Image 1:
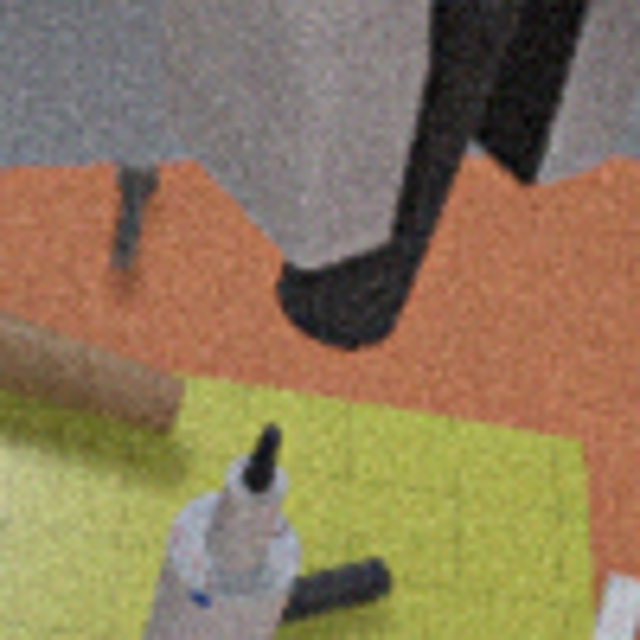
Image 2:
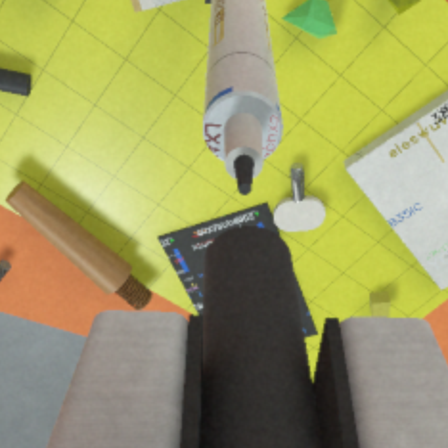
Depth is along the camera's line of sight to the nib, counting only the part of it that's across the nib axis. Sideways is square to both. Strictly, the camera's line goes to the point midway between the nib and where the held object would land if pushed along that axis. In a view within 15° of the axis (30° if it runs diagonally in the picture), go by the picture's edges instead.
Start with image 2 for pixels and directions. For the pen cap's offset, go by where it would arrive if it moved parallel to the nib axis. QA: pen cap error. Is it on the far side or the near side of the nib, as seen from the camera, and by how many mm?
Near side, 2.6 mm
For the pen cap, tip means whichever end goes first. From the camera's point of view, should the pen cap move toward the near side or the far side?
Toward the far side.
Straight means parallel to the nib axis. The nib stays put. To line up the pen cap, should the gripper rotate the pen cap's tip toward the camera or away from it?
Rotate the tip 2° toward the camera.
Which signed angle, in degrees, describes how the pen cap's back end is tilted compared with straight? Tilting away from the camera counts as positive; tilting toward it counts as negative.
-2°
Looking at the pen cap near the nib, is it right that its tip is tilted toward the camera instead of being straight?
No
